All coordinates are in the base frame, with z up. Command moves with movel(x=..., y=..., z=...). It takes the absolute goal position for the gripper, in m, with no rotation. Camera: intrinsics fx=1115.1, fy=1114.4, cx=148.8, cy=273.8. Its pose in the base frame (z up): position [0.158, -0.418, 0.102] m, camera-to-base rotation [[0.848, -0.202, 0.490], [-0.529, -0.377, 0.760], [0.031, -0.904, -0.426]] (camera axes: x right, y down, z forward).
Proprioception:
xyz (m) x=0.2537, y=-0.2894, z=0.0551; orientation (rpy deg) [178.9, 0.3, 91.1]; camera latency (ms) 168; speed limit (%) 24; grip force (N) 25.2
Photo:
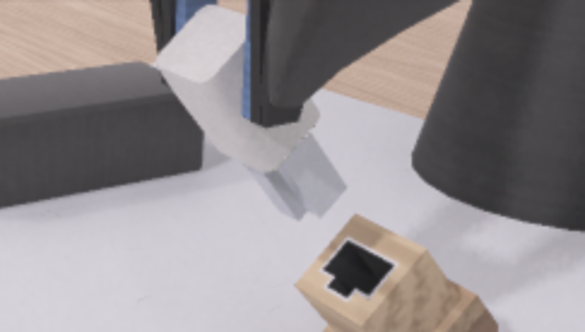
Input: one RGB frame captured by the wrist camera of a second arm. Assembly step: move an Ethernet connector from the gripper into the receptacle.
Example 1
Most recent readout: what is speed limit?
24%
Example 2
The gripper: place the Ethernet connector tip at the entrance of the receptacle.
movel(x=0.2643, y=-0.2913, z=0.0401)
